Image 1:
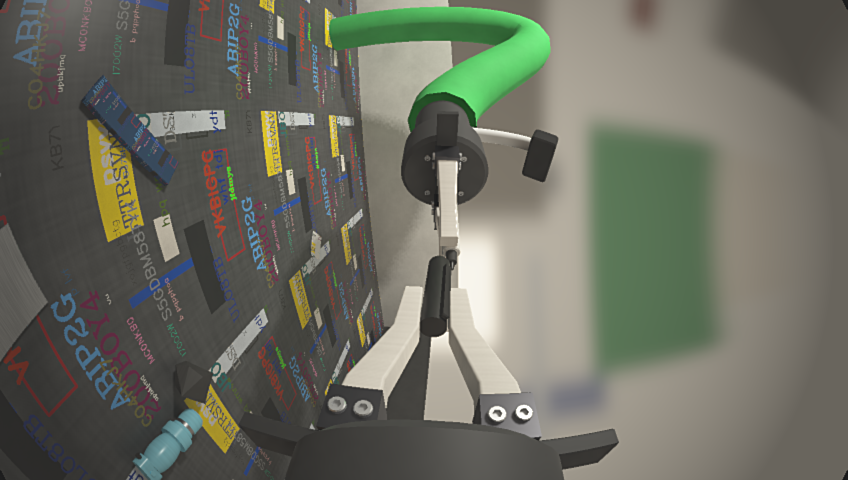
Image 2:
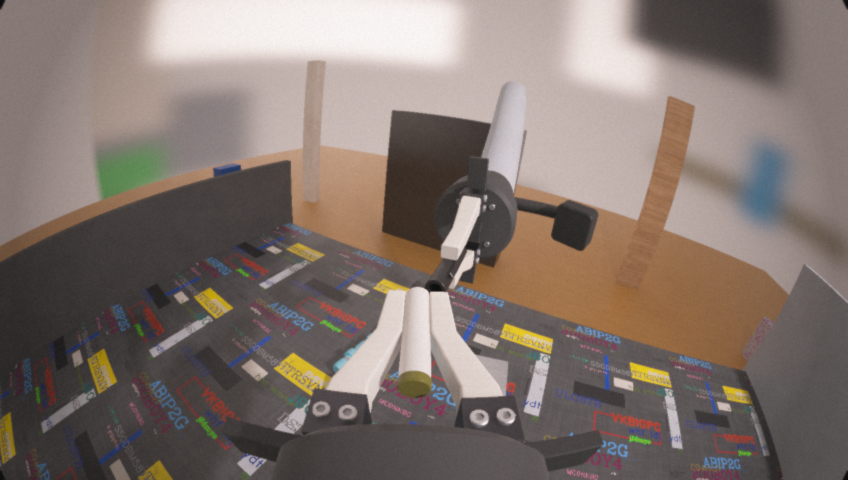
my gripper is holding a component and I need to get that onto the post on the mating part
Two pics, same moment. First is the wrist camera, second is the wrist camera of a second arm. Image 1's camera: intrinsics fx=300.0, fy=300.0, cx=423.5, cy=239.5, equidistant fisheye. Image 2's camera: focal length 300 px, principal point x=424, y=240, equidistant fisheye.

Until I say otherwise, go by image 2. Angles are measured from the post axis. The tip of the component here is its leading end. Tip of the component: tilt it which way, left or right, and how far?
19° to the right
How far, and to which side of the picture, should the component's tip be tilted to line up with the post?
19° to the right
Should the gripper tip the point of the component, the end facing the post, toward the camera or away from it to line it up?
Away from it
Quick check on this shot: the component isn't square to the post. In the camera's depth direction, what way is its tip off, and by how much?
Toward the camera, 5°
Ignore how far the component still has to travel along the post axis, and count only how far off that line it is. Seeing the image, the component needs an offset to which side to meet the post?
The left
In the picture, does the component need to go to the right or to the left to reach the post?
It needs to go to the left.
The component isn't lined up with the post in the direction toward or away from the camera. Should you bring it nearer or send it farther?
Nearer
